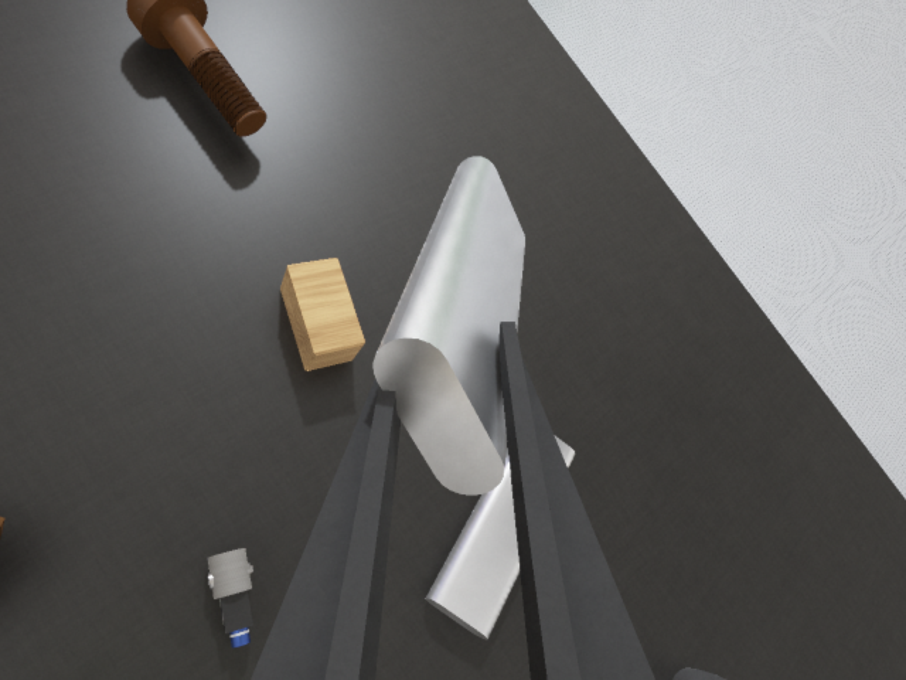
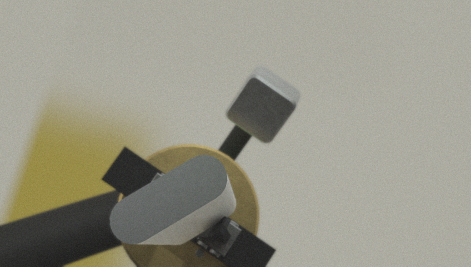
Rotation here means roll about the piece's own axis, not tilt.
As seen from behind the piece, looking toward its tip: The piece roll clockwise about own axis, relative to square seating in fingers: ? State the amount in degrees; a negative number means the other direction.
-25.4
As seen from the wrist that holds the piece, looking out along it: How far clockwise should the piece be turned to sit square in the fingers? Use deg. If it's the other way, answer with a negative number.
25.4
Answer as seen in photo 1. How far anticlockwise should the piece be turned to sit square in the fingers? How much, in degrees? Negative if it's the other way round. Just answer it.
-25.4
